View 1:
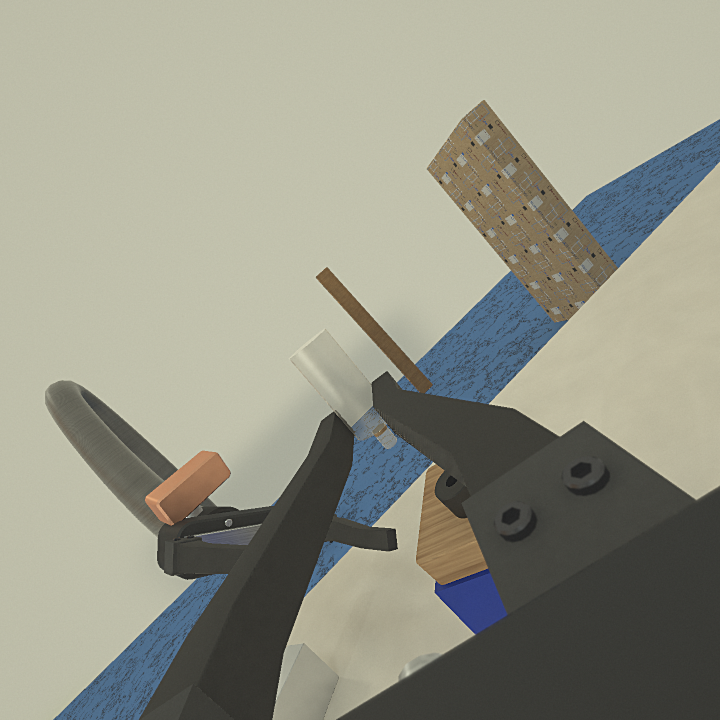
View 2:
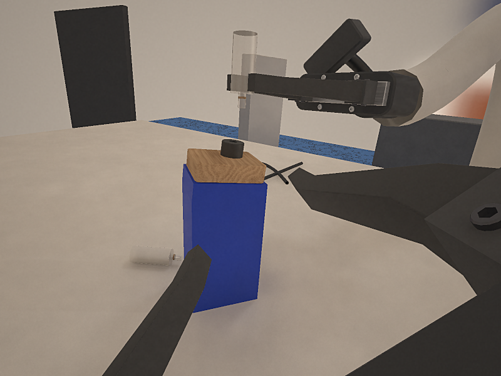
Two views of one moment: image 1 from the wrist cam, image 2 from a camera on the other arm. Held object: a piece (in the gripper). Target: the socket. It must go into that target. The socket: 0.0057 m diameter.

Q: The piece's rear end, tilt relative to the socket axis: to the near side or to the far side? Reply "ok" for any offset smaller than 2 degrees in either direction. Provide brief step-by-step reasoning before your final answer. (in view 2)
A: If it were straight, the piece would be seen about 85° from end-on
It's seen about 88° from end-on
Its rear end leans 88 - 85 = 3° to the far side, so its tip points to the near side
=> far side
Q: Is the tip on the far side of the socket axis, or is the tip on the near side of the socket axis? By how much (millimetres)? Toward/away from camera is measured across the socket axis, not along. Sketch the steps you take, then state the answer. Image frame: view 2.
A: View 2: tip at (241, 108), socket at (233, 141)
View 1: tip at (391, 444), socket at (451, 480)
Let g be the gap along the axis, d the offset away from view 2's camera, and s the offset to the right in view 2
s ≈ 2.7 mm
In view 2 it looks 23.2 mm out along the axis: 0.98 g + 0.19 d = 23.2
In view 1 it looks 5.8 mm across the axis (down is positive): -0.62 d + 0.78 s = 5.8
Solving: g = 24.8 mm, d = -6.0 mm
=> near side, 6.0 mm
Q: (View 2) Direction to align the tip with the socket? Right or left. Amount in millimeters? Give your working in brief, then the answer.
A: Tip at (241, 108), socket at (233, 141)
Gap along the axis ≈ 24.8 mm
Pushed straight in, it lands at (236, 143)
Its miss has a component of 3.8 px right
Scale that way ≈ 1.38 px/mm
Offset = 3.8 / 1.38 = 2.8 mm
=> left, 2.8 mm
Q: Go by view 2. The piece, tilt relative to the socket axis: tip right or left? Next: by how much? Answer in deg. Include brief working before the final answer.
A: Tip at (241, 108)
30 mm back along its center line: (243, 61)
If it were straight, that would be at (247, 61)
The difference has a component of 3.9 px left
At about 1.53 px/mm, that's 3.9 / 1.53 = 2.5 mm
Its rear end leans asin(2.5 / 30) = 5° that way, so its tip points right
=> right, 5 degrees
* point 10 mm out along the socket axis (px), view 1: (433, 462)
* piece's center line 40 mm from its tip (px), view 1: (319, 358)
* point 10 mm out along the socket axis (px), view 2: (235, 127)
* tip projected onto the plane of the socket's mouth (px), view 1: (437, 488)
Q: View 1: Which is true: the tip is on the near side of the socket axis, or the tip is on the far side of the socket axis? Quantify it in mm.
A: far side, 3.0 mm
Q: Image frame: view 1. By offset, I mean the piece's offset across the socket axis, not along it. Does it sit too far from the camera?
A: Yes.
